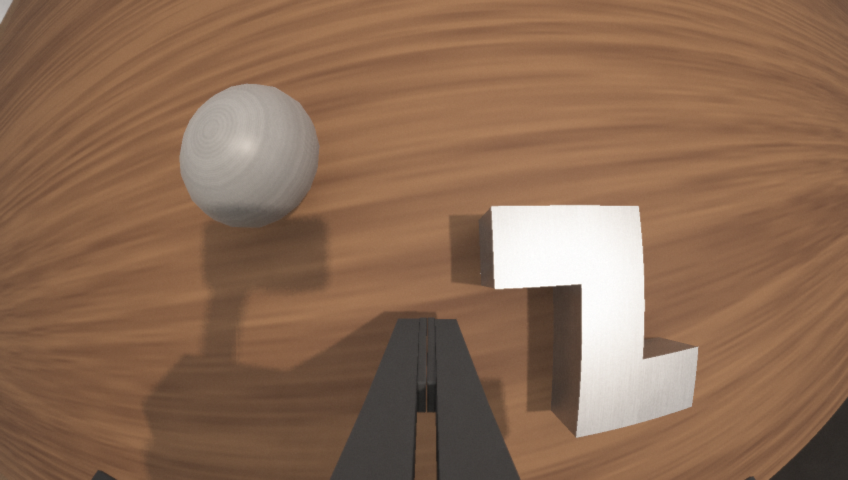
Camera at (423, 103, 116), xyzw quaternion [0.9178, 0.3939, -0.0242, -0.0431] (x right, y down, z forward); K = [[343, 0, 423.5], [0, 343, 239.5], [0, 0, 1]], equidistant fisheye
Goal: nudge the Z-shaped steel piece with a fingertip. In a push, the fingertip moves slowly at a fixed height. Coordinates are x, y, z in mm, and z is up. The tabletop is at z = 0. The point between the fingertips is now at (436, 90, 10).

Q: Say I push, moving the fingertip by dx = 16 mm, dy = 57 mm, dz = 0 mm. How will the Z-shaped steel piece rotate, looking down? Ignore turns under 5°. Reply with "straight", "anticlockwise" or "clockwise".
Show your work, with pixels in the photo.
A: The push goes from (427, 331) to (583, 240).
In the photo, it goes mostly right.
The center of mass is at (596, 319).
The push's line passes above the center of mass.
Pushing right, above the center of mass, turns it clockwise.
Answer: clockwise
